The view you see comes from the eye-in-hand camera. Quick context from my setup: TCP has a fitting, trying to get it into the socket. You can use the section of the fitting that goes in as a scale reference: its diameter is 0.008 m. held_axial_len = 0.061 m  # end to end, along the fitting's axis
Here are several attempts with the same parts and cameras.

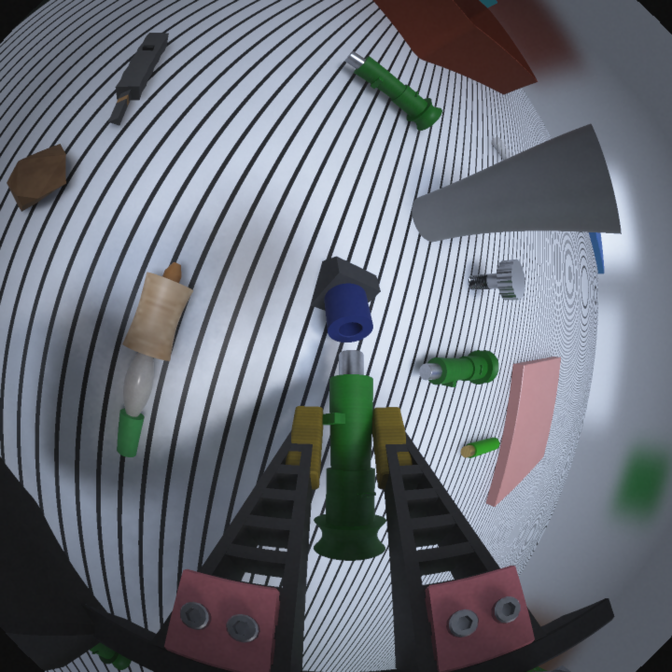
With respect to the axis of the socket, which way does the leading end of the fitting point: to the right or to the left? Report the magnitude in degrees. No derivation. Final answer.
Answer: Right, 8°
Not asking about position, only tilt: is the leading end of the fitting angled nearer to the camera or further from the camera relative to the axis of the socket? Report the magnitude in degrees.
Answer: Nearer, 11°
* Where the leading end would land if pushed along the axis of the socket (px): (347, 327)

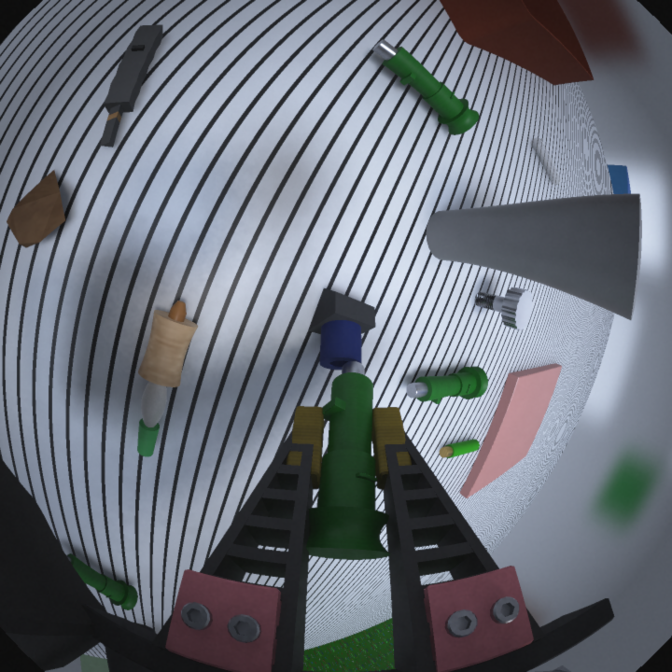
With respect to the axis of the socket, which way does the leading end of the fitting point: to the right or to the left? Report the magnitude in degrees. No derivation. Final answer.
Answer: Right, 2°
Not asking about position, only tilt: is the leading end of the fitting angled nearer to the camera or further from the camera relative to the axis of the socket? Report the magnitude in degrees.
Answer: Further, 29°
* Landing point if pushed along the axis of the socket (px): (353, 358)

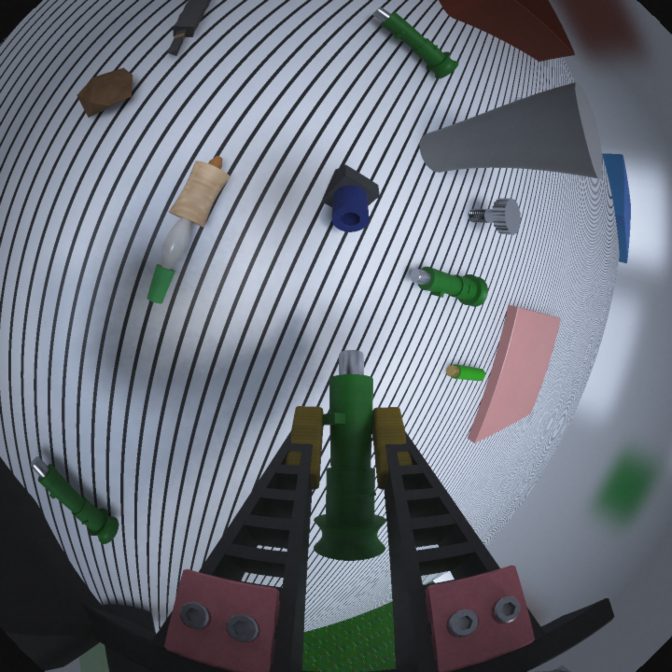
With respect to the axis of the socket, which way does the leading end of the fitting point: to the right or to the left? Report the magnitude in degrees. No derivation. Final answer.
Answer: 0°
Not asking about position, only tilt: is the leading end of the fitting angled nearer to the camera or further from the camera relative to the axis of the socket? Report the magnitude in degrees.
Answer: 0°
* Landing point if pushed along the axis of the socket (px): (350, 219)
